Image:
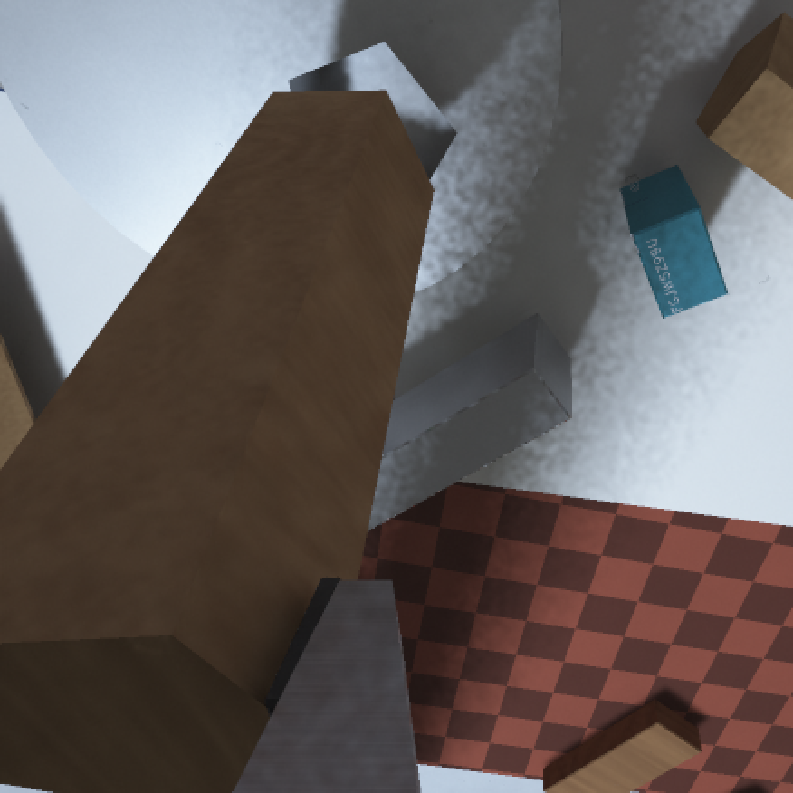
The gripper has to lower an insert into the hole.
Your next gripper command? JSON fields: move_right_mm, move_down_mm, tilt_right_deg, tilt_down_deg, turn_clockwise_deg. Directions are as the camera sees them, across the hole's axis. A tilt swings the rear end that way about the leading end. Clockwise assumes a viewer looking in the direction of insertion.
{"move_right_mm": -0.9, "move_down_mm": -0.5, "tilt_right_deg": -2, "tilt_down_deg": -10, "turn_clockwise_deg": -19}

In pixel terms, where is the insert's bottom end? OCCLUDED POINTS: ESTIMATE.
(345, 165)

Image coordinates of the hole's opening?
(370, 134)

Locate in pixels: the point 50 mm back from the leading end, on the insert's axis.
(284, 312)

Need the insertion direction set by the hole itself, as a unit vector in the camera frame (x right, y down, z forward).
[-0.02, -0.54, 0.84]

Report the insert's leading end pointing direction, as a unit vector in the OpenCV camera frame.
[-0.06, -0.67, 0.74]

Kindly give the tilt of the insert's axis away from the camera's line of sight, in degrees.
26°

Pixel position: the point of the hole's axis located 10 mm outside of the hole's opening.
(359, 144)

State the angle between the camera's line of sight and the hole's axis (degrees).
17°

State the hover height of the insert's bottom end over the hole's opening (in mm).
26.1 mm

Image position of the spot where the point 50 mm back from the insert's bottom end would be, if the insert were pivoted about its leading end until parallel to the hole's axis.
(253, 255)

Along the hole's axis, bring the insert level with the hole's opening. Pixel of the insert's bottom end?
(374, 137)

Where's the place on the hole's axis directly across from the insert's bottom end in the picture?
(340, 162)
